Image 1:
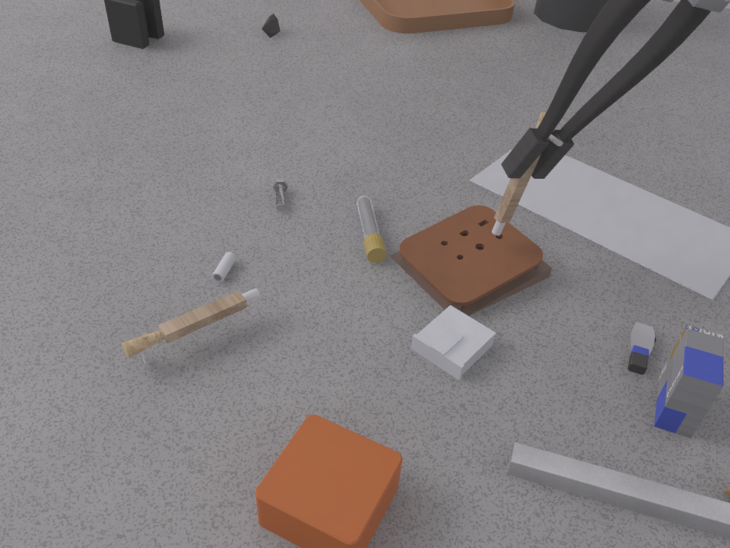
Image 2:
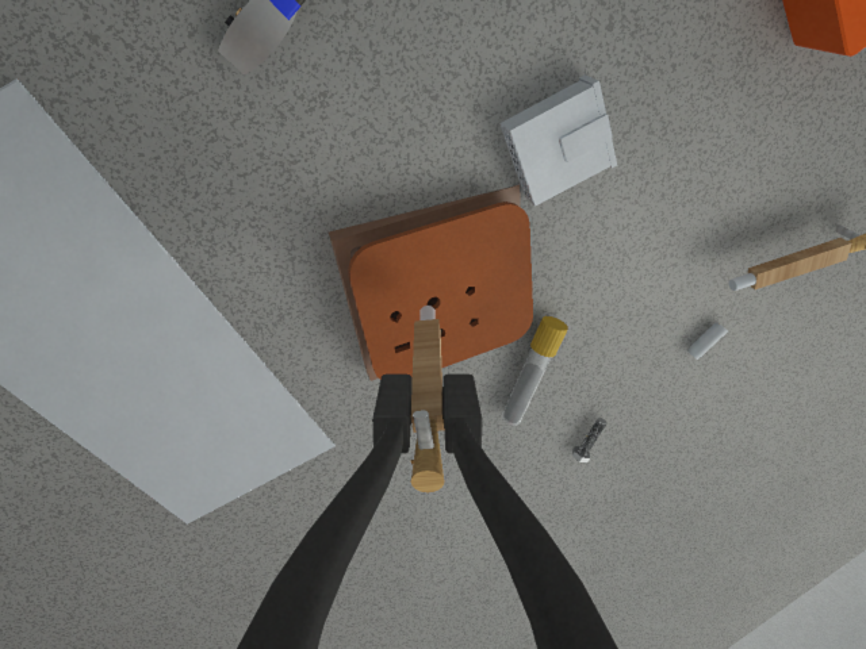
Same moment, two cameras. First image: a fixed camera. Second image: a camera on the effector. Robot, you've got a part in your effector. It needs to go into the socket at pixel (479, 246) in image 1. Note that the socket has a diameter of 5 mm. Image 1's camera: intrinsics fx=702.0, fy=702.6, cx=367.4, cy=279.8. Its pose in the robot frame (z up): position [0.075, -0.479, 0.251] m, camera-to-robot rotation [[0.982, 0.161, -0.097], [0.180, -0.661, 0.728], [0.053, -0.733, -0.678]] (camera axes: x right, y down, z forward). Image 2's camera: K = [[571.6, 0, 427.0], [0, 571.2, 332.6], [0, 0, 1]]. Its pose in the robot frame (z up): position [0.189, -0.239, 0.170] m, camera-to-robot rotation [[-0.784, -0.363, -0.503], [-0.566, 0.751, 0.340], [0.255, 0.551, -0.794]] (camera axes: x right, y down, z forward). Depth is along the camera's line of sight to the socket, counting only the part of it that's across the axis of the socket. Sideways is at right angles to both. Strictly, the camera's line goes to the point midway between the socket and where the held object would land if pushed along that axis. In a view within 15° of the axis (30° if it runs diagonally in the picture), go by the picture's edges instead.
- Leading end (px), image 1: [495, 233]
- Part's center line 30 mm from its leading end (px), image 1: [518, 183]
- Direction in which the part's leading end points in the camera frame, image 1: [-0.27, 0.79, 0.55]
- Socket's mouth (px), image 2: [433, 303]
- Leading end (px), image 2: [427, 311]
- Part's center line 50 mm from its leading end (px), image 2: [427, 426]
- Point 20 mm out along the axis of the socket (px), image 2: [457, 334]
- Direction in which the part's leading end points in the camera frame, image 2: [0.00, -0.59, 0.81]
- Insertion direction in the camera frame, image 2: [-0.36, -0.52, 0.78]
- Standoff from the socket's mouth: 10.5 mm
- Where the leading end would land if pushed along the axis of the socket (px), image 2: [416, 296]
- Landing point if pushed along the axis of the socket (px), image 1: [494, 247]
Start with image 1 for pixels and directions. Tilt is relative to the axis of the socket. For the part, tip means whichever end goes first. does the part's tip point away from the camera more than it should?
no
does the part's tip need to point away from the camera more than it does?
yes
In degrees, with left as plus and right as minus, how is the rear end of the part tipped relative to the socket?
-15°
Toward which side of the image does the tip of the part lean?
Left
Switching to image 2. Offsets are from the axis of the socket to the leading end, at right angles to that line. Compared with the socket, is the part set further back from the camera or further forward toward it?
Further forward
